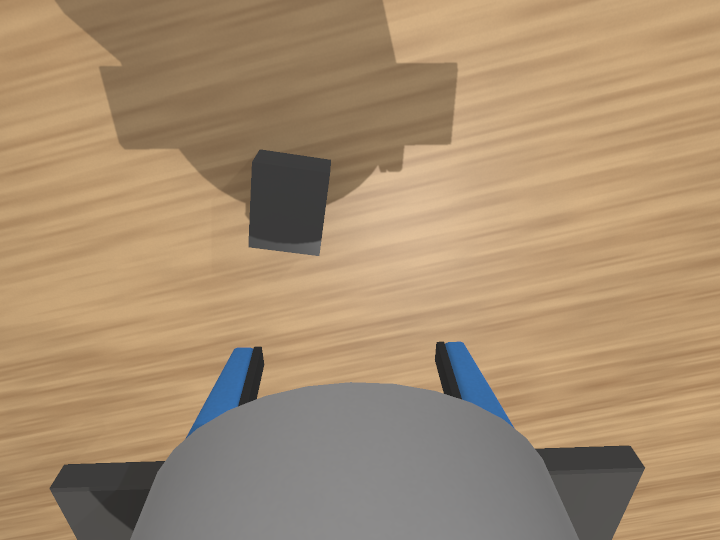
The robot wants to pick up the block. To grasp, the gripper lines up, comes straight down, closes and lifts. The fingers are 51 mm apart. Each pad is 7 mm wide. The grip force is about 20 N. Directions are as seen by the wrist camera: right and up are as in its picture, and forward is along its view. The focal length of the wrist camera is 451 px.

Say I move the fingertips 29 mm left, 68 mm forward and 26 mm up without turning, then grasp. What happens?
The fingers miss it, and close on air.

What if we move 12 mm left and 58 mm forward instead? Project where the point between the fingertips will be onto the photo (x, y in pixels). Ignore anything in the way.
(323, 327)
